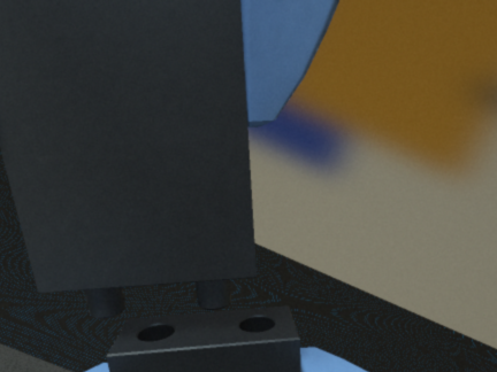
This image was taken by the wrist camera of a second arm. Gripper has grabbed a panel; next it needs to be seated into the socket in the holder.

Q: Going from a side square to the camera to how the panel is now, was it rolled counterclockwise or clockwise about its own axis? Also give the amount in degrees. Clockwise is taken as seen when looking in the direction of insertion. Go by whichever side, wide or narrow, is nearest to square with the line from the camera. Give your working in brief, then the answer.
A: Across its tip, its midline runs from (91, 313) to (230, 302)
Square to the camera, that would run from (87, 319) to (229, 297)
So it's rolled about 13° clockwise
Final answer: 13° clockwise
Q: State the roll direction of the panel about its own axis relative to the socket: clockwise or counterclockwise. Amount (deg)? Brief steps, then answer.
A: Across its tip, its midline runs from (91, 313) to (230, 302)
Matched to the socket, that would run from (91, 313) to (230, 302)
So it's rolled about 0°
Final answer: 0°
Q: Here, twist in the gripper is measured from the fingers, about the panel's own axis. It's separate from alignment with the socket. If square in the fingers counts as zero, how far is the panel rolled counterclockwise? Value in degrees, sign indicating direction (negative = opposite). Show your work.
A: Across its tip, its midline runs from (91, 313) to (230, 302)
Square in the fingers, that would run from (91, 313) to (230, 302)
So it's rolled about 0°
Final answer: 0
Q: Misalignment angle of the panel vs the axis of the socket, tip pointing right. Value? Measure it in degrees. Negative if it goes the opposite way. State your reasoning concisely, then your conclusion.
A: Tip at (161, 307)
50 mm back along its center line: (128, 88)
If it were straight, that would be at (127, 88)
The difference has a component of 1.5 px right
At about 5.05 px/mm, that's 1.5 / 5.05 = 0.3 mm
Its back end leans asin(0.3 / 50) = 0° that way
Final answer: 0
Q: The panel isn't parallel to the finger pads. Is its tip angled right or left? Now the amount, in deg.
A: 0°
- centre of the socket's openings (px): (206, 327)
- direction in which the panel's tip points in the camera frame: [0.05, 0.94, 0.34]
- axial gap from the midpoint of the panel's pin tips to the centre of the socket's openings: 7.3 mm
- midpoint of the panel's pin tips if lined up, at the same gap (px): (204, 302)
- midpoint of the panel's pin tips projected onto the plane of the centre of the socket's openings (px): (165, 333)
